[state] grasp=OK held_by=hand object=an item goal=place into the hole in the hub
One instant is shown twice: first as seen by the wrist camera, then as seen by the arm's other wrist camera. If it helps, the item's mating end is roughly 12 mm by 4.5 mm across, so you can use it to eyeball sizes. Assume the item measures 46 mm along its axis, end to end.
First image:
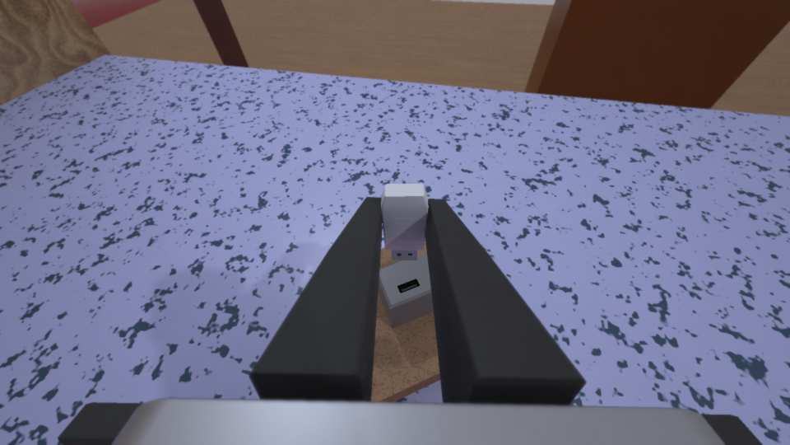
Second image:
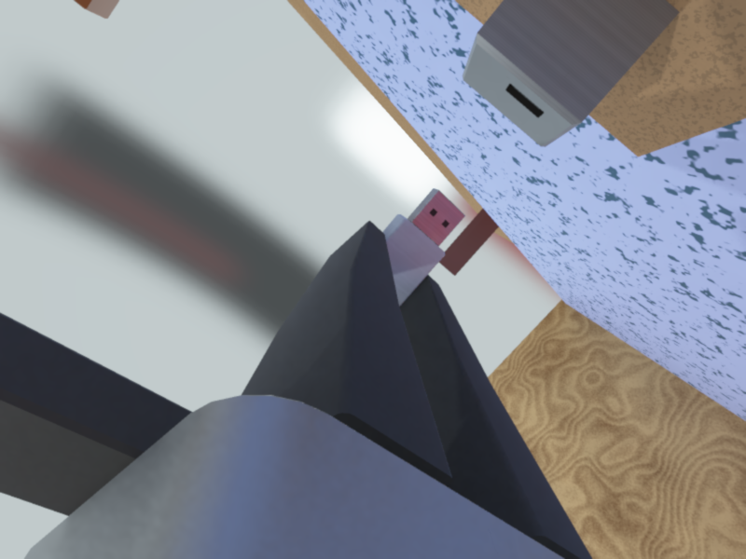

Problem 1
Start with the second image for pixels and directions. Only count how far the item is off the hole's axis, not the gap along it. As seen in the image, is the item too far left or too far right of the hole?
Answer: Too far right

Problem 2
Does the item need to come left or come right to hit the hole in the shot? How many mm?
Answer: Left, 3 mm

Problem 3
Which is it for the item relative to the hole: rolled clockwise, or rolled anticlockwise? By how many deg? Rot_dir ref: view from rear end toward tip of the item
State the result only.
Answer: clockwise, 23 deg

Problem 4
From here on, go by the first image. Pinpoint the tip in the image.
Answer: (404, 256)

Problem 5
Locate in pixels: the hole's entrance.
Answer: (408, 285)

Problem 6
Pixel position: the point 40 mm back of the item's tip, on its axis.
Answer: (404, 201)

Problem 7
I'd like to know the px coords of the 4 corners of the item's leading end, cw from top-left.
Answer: (392, 252), (416, 252), (417, 260), (392, 260)

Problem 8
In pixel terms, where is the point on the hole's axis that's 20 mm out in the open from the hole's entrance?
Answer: (408, 269)

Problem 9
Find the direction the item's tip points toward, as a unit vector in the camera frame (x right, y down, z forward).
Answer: [0.03, 0.62, 0.79]

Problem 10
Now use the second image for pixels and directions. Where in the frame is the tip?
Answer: (449, 201)

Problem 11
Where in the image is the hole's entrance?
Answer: (524, 101)

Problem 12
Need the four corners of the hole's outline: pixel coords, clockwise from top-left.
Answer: (509, 82), (544, 112), (538, 118), (505, 90)

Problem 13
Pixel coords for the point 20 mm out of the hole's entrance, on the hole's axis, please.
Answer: (476, 157)

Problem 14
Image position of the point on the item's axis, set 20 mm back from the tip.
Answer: (404, 253)

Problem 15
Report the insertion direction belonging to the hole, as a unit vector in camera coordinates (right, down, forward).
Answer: [0.64, -0.75, -0.13]

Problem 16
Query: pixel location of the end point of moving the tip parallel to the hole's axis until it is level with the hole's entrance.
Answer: (531, 106)

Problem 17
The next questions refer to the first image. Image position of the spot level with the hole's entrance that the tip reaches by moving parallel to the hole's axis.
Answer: (404, 287)

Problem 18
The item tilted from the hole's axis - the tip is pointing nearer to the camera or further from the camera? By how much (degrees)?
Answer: 0 deg
